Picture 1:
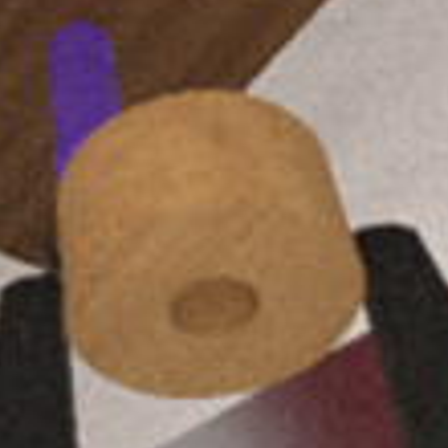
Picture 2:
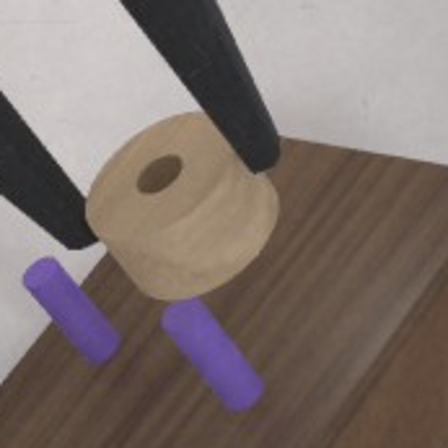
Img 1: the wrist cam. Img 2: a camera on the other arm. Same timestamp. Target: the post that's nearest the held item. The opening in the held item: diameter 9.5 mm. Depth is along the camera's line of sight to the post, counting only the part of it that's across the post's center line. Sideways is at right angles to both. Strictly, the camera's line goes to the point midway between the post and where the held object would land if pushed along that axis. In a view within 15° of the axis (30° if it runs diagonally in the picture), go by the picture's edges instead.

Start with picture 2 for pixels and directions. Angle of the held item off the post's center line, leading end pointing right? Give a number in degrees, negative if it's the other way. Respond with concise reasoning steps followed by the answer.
Leading end at [205, 236]
10 mm back along its center line: [177, 199]
If it were straight, that would be at [177, 198]
The difference has a component of 0.3 px left
At about 5.59 px/mm, that's 0.3 / 5.59 = 0.1 mm
Its back end leans asin(0.1 / 10) = 1° that way, so its leading end points right
Final answer: +1
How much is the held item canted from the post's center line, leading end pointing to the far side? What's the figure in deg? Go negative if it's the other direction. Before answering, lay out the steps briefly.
Leading end at [205, 236]
10 mm back along its center line: [177, 199]
If it were straight, that would be at [177, 198]
The difference has a component of 0.2 px to the near side
At about 3.11 px/mm, that's 0.2 / 3.11 = 0.1 mm
Its back end leans asin(0.1 / 10) = 1° that way, so its leading end points to the far side
Final answer: +1
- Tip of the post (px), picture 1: [90, 168]
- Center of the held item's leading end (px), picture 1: [194, 196]
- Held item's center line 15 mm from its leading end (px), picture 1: [212, 297]
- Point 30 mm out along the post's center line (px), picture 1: [109, 363]
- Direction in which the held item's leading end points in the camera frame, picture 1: [-0.08, -0.70, 0.71]
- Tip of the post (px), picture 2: [181, 313]
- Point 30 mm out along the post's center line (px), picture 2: [96, 204]
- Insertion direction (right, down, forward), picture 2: [0.46, 0.62, 0.64]
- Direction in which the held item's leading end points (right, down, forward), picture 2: [0.46, 0.62, 0.64]
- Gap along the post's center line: 11.4 mm
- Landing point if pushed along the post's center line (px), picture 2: [234, 276]
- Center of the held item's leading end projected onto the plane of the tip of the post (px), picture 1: [181, 131]
